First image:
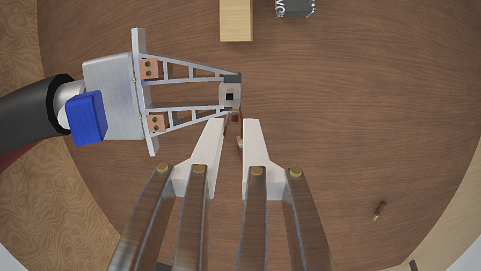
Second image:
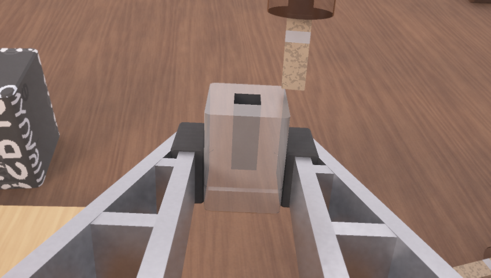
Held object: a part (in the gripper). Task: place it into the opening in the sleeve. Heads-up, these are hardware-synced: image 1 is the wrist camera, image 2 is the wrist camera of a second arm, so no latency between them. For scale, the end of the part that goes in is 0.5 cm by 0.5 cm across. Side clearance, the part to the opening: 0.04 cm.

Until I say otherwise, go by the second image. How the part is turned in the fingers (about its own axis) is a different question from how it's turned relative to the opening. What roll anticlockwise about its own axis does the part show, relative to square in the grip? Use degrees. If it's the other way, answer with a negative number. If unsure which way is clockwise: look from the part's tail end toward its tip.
-8
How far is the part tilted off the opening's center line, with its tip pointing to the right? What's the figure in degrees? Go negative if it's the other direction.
+1
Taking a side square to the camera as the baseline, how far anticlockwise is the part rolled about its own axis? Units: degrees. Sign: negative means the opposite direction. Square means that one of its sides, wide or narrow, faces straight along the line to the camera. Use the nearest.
-1
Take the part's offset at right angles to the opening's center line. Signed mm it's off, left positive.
-9.7 mm
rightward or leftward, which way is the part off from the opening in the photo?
rightward
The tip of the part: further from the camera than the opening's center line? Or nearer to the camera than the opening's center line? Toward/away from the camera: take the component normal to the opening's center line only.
Further
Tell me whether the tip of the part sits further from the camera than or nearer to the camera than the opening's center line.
Further
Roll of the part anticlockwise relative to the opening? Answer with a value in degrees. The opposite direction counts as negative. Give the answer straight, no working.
-8
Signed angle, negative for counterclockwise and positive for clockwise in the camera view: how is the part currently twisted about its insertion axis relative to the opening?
8°
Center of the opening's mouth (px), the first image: (229, 96)
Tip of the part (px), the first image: (235, 109)
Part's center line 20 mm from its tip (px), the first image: (234, 118)
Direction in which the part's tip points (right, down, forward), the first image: [0.01, -0.45, 0.89]
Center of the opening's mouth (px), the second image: (247, 99)
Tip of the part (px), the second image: (293, 85)
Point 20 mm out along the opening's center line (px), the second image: (253, 3)
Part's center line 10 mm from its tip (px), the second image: (297, 41)
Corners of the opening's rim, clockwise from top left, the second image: (234, 93), (260, 94), (261, 105), (233, 103)
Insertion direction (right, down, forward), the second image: [-0.05, 0.88, 0.47]
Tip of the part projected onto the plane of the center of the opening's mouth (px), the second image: (292, 93)
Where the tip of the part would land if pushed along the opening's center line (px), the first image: (235, 108)
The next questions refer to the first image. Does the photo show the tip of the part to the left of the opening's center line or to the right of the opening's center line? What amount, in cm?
Right, 0.57 cm
